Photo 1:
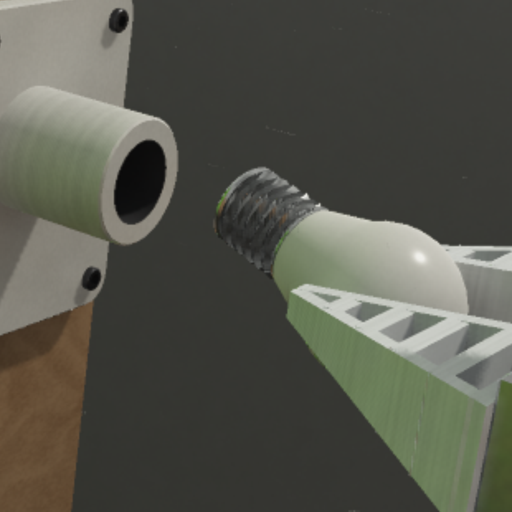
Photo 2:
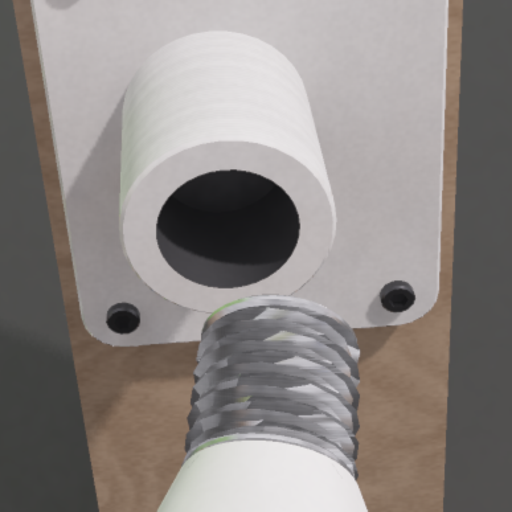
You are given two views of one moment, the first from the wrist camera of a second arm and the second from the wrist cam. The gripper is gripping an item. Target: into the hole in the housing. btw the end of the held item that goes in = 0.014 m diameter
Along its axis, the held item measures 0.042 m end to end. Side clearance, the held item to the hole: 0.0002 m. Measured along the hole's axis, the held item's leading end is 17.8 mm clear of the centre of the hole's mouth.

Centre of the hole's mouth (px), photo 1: x=140, y=182
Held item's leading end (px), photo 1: x=243, y=203
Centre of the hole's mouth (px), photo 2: x=227, y=230
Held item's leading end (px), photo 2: x=278, y=339
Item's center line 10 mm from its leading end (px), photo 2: x=271, y=442
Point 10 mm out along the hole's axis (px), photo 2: x=234, y=292
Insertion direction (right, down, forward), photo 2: [0.00, -0.50, 0.87]
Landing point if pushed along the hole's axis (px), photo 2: x=261, y=222
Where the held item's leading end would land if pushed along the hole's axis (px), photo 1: x=152, y=174
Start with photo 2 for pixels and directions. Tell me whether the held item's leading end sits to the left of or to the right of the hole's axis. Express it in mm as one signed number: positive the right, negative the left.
3.4
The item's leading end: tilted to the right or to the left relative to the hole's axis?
Right
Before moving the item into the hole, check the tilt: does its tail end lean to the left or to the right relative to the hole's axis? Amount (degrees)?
10.2° left
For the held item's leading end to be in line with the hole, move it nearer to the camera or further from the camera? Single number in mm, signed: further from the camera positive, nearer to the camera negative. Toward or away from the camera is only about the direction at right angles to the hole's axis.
0.5
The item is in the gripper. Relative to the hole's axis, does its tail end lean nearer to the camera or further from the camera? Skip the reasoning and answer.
Further
